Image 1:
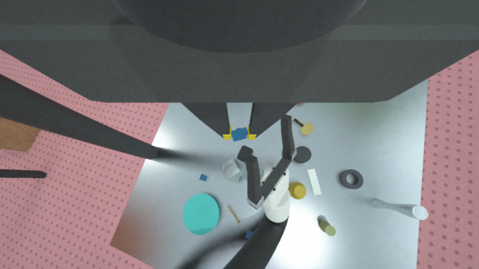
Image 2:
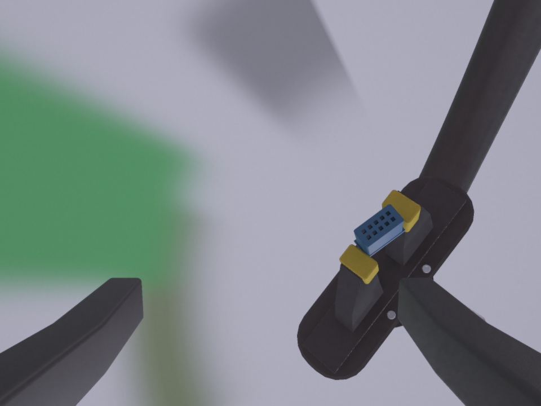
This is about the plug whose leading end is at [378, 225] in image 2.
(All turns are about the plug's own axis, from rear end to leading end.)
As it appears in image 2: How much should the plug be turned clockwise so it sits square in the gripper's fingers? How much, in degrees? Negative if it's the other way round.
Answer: -15
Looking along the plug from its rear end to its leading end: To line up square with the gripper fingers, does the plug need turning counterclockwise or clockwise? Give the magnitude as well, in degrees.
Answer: 15 deg clockwise
